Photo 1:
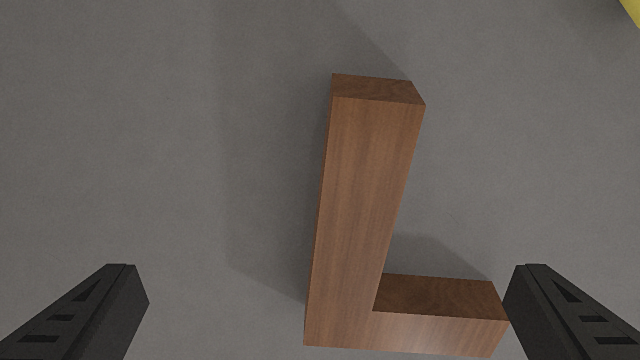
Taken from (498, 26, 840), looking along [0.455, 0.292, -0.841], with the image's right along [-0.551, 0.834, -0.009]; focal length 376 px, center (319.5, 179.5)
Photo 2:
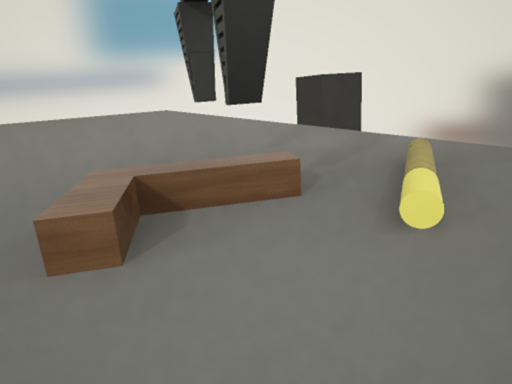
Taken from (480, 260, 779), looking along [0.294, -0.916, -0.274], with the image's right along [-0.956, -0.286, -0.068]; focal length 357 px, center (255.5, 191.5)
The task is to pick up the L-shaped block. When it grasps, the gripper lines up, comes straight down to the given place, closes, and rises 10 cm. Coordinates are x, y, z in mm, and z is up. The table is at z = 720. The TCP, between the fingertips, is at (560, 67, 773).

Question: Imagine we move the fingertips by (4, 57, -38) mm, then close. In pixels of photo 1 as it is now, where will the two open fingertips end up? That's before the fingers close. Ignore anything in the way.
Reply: (320, 271) and (559, 271)

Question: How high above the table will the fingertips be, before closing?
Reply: 15 mm

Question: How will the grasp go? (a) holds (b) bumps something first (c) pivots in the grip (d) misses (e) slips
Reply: b

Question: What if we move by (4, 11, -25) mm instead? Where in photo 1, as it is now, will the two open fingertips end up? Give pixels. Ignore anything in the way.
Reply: (204, 244) and (489, 244)

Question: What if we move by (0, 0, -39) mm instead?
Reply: (189, 196) and (460, 195)
